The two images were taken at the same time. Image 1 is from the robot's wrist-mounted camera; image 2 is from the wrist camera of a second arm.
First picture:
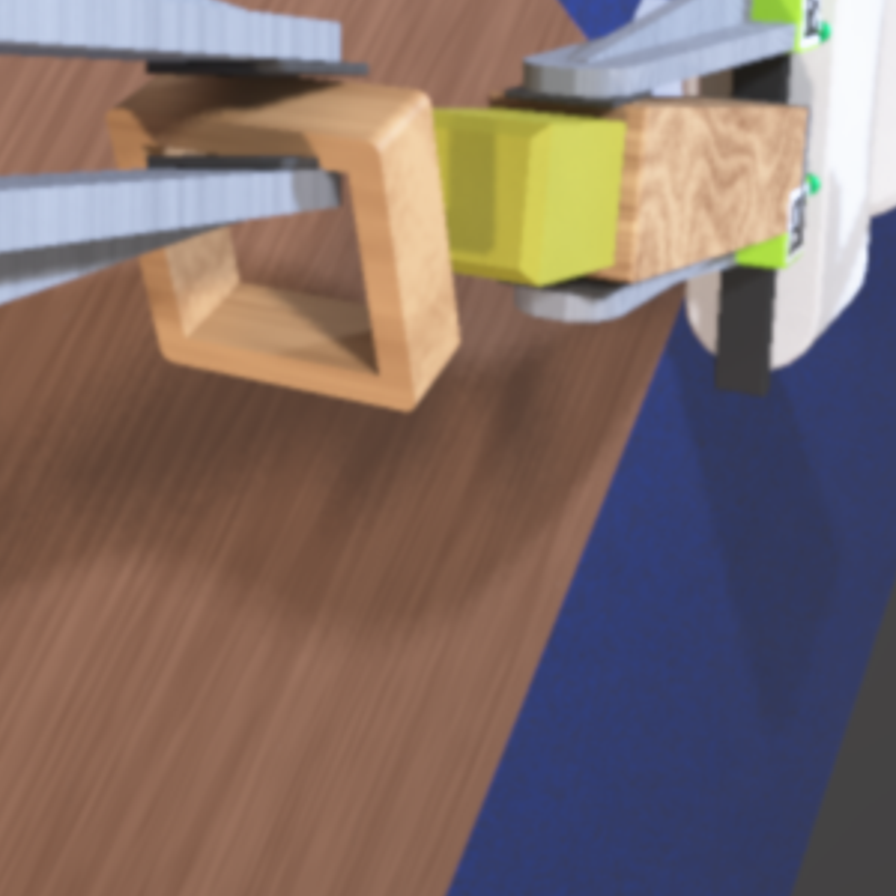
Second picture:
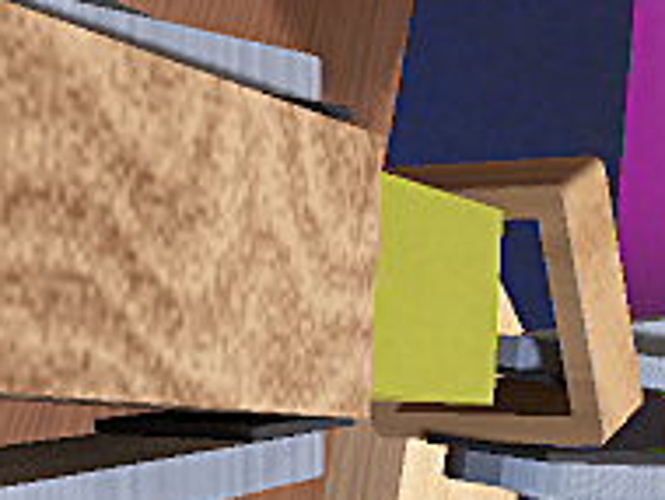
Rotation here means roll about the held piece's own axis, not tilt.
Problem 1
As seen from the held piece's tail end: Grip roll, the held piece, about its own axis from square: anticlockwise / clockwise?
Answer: clockwise

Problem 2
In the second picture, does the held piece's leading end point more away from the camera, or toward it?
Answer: toward
